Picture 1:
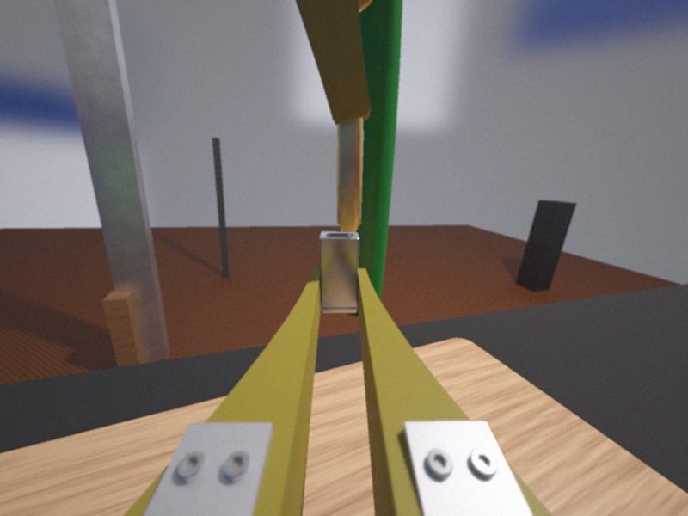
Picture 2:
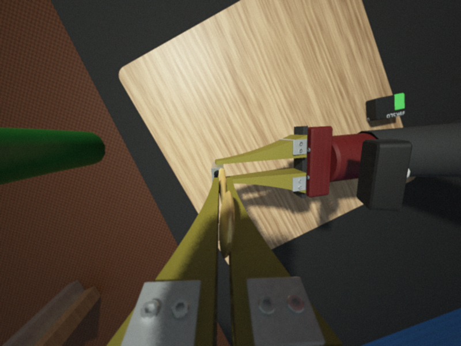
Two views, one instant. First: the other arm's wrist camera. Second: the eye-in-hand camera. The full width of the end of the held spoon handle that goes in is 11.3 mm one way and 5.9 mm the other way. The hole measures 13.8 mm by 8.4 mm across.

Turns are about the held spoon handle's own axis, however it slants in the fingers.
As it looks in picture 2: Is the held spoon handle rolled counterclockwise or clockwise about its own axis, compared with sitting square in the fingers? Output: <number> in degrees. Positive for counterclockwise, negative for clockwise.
-9

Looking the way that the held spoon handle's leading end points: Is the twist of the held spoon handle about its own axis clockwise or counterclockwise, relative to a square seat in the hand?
Clockwise
